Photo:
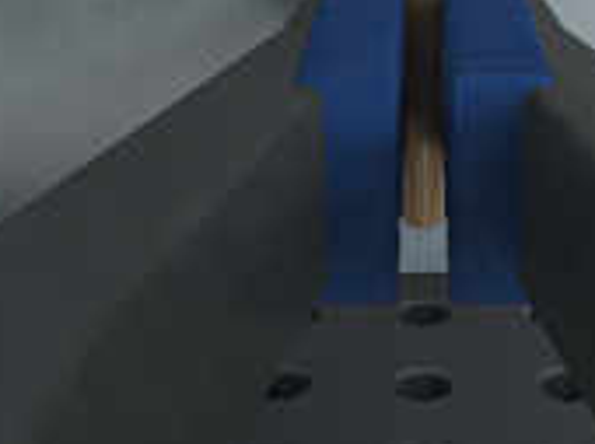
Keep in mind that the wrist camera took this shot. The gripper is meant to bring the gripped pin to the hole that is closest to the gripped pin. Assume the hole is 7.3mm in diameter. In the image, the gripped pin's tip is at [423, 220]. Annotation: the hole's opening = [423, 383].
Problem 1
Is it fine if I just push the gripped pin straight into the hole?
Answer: Yes. It's lined up and straight, so guide it straight in.
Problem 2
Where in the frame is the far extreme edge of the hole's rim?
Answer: [423, 368]
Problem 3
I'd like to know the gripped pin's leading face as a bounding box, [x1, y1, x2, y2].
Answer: [403, 211, 443, 229]
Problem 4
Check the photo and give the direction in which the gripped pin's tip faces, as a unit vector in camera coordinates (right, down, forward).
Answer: [0.00, 0.96, 0.29]
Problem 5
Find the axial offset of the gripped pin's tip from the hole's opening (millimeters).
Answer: 23.9 mm
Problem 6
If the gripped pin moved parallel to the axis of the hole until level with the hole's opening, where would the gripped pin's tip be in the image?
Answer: [423, 380]
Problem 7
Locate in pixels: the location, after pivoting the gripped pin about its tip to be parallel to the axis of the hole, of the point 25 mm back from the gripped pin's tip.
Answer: [424, 36]
